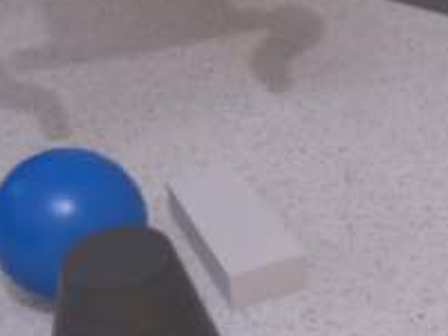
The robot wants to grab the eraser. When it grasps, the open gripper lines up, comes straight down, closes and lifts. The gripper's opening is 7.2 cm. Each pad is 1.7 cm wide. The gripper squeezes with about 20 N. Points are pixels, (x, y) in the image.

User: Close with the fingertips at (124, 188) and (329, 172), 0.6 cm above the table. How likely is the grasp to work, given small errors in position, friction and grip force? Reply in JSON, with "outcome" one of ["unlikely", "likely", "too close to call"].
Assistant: {"outcome": "too close to call"}
